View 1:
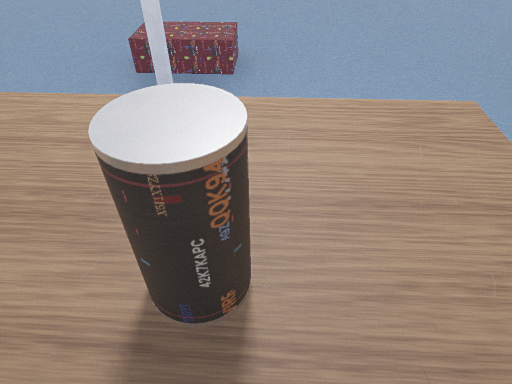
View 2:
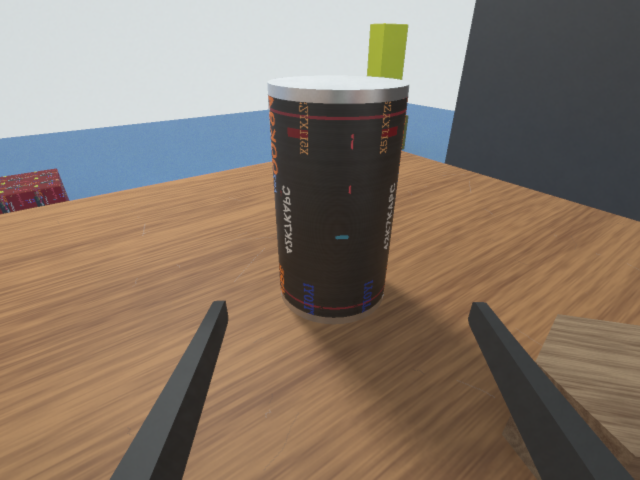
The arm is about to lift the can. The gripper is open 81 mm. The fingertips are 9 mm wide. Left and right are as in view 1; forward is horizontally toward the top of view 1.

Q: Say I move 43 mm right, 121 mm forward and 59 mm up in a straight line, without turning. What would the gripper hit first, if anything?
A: The can
